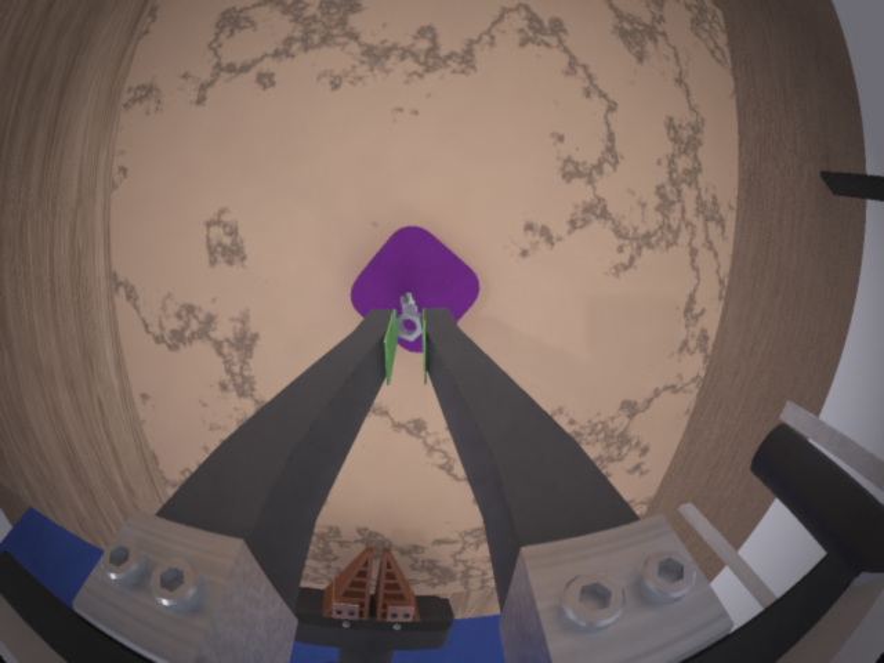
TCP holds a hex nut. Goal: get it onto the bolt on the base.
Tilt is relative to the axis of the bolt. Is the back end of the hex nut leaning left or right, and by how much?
Left, 15°
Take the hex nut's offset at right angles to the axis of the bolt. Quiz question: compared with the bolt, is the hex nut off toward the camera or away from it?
Away from it
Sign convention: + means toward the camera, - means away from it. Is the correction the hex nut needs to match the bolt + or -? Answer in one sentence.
The correction is +.
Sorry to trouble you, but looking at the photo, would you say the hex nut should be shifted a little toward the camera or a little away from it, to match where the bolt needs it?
toward
